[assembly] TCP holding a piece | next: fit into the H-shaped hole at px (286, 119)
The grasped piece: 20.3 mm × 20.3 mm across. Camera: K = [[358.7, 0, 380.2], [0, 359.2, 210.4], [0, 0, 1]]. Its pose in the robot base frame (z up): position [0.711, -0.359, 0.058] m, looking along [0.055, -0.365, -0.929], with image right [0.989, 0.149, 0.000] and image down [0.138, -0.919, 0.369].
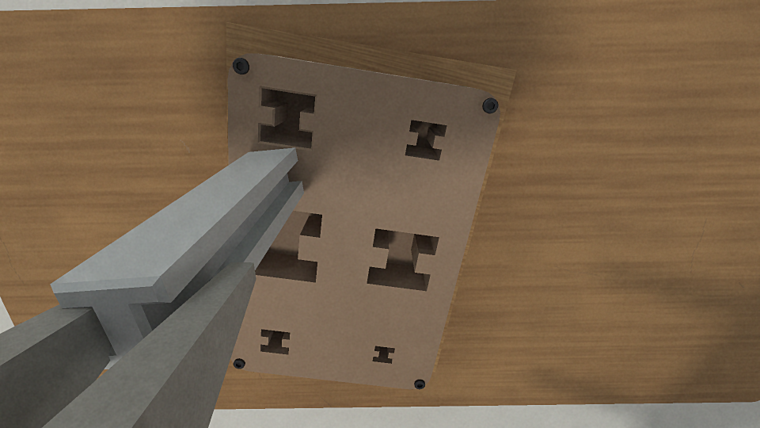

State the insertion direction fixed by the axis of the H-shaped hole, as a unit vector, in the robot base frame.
[0.00, 0.00, -1.00]
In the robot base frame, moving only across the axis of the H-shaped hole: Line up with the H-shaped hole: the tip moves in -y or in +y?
+y
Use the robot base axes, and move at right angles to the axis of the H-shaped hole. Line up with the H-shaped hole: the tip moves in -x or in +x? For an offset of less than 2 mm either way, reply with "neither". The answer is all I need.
+x
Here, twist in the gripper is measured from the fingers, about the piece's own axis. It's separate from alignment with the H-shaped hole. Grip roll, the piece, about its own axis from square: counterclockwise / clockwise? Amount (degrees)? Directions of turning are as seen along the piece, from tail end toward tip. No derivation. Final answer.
Counterclockwise, 6°
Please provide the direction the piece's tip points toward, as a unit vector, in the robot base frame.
[0.02, 0.03, -1.00]
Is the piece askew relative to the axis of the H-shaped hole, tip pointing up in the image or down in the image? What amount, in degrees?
Up, 1°
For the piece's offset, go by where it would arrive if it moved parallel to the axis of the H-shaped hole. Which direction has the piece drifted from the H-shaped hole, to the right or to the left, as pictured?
It has drifted to the left.
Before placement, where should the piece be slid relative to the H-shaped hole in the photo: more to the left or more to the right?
It should be slid more to the right.
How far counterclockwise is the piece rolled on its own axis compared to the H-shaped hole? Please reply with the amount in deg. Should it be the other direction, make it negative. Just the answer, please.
+14
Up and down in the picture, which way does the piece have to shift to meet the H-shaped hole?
Up
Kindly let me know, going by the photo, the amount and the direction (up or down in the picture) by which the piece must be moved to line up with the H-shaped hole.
Up, 22.3 mm
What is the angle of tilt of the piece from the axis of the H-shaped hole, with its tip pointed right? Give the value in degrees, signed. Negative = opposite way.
+1
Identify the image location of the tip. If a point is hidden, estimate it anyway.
(277, 172)
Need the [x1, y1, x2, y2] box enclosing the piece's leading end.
[254, 150, 300, 192]
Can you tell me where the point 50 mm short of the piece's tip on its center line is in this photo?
(230, 219)
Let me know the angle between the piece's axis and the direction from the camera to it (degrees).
24°
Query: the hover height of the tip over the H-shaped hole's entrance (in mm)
0.5 mm
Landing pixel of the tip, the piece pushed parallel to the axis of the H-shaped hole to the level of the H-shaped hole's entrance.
(278, 171)
